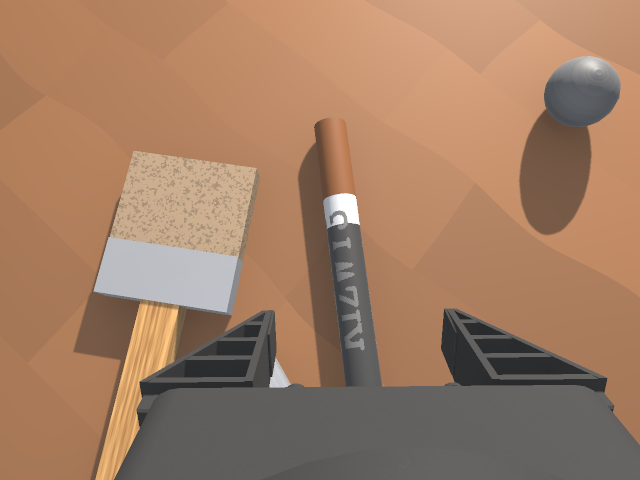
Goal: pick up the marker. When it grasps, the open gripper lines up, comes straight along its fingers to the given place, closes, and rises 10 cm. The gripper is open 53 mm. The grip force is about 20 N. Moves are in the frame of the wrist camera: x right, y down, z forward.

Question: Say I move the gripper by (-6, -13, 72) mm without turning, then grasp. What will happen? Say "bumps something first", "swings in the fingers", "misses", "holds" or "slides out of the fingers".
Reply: holds

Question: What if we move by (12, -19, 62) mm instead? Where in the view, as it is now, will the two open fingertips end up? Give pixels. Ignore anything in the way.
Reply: (315, 263) and (435, 261)

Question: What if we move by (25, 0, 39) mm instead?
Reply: (348, 312) and (481, 311)

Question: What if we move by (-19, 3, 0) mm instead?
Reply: (217, 339) and (383, 337)

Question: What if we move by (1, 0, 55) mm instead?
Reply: (289, 307) and (413, 306)
